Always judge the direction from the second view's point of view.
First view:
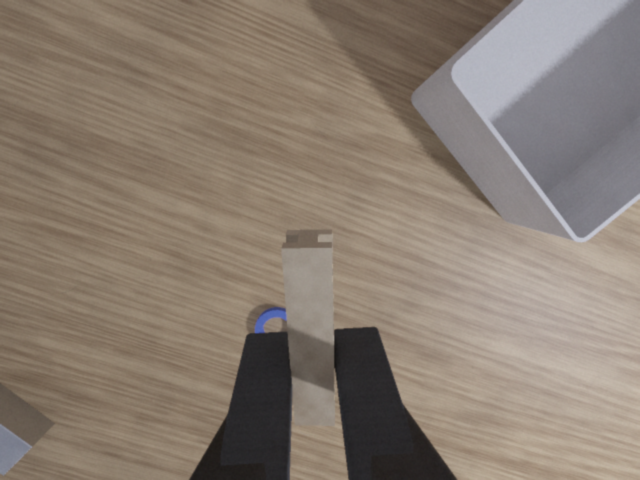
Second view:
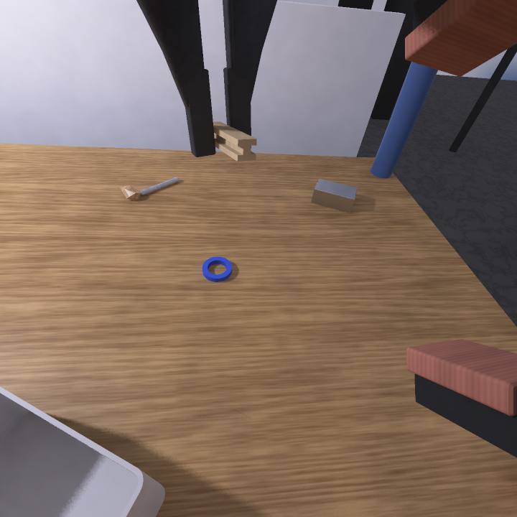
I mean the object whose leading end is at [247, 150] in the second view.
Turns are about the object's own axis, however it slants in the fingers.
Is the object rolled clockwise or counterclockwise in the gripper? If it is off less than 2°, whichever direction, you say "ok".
Clockwise
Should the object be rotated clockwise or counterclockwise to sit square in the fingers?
Counterclockwise
